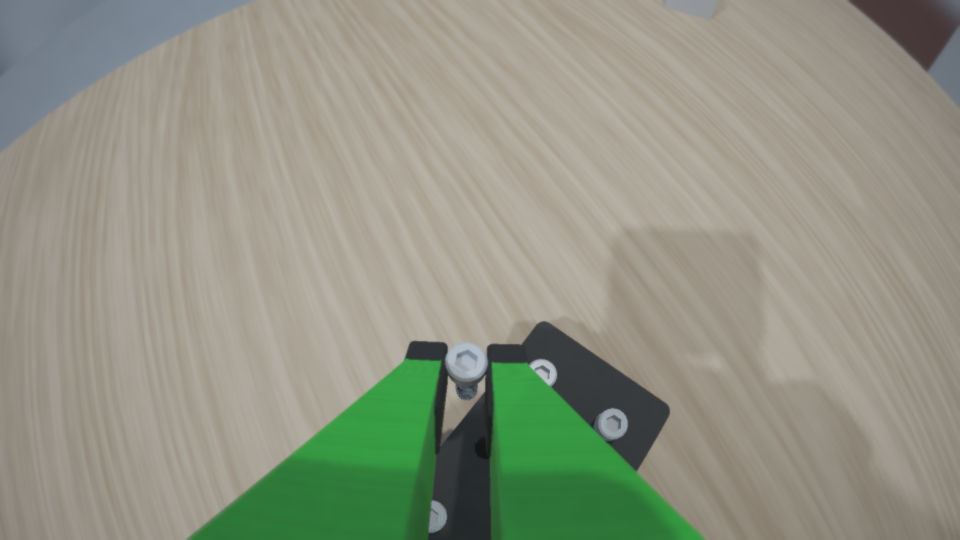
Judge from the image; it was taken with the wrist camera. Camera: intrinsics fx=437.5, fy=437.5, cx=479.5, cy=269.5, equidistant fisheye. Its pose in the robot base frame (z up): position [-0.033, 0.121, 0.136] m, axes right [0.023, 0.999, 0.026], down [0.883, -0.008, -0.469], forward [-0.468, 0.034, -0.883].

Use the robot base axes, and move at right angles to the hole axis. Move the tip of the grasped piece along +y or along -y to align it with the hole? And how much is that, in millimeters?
5 mm +y

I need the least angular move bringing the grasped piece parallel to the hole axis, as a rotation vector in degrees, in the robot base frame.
[0, 2, 0]

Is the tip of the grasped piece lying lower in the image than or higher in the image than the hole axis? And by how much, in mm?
12 mm higher

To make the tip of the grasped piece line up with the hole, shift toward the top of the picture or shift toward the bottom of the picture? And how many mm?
12 mm down

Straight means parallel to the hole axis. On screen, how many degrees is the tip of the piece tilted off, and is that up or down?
2.5°, down

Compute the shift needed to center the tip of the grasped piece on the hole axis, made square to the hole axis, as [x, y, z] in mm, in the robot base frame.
[12.2, 4.8, 0.0]

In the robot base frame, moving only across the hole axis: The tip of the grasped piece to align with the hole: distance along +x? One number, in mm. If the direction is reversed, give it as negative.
12
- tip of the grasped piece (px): (466, 390)
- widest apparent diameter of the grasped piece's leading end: 21 px
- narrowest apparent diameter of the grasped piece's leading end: 20 px
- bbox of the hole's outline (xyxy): [474, 436, 498, 459]
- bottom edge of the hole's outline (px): (486, 459)
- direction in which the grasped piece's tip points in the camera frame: [-0.03, 0.51, 0.86]
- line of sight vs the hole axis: 5.2 deg

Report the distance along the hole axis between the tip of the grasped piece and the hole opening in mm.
Unclear from nearly end-on: roughly 8 to 20 mm. A look from the side would settle it.
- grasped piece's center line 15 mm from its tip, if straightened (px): (466, 374)
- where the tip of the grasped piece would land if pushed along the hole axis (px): (466, 402)
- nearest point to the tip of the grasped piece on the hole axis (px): (489, 442)
